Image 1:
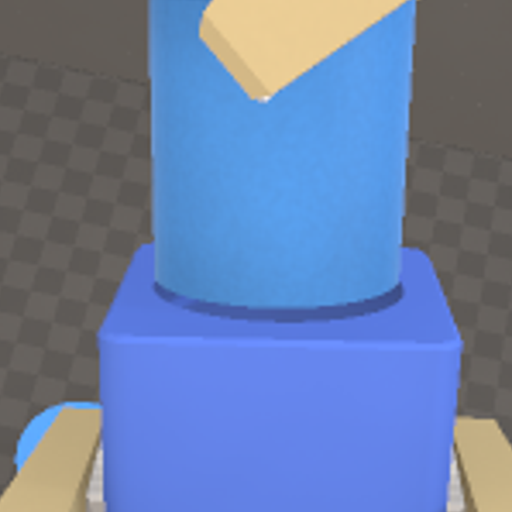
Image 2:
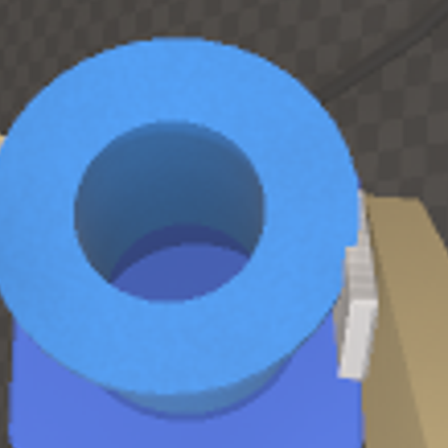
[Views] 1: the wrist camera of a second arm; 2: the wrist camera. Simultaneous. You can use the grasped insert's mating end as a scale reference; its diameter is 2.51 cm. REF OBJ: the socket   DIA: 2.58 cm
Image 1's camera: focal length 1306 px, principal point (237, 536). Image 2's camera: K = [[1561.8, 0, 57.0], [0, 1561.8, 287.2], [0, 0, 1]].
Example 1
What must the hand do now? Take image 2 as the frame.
It's lined up and straight, so slide it straight in.
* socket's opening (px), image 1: (278, 286)
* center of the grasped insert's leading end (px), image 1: (276, 274)
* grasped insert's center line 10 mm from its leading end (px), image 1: (278, 175)
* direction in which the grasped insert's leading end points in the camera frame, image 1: [-0.01, 0.90, 0.43]
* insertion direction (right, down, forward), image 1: [-0.01, 0.90, 0.43]
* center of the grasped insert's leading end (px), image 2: (185, 299)
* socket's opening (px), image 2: (185, 304)
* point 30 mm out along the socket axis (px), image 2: (167, 217)
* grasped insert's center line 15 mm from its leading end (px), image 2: (177, 258)
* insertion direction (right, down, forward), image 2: [0.13, 0.27, 0.95]
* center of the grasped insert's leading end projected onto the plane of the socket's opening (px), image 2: (186, 302)
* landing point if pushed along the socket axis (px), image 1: (276, 286)
